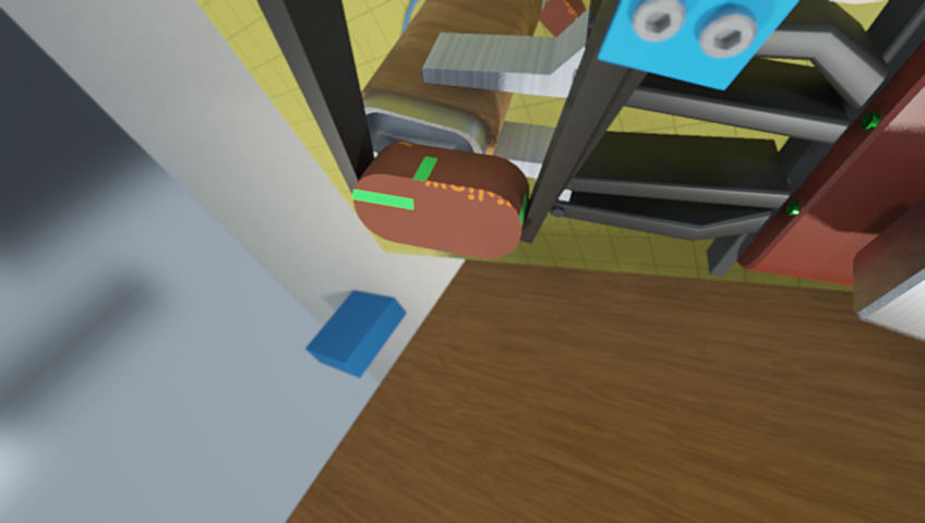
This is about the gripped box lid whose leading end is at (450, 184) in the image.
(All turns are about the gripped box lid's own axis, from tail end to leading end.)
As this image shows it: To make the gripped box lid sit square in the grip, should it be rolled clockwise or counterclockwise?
Clockwise
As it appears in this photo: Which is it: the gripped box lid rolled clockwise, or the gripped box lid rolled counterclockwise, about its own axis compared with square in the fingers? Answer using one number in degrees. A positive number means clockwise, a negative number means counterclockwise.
-7
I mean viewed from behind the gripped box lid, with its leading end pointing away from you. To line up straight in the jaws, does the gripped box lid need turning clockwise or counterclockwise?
Clockwise
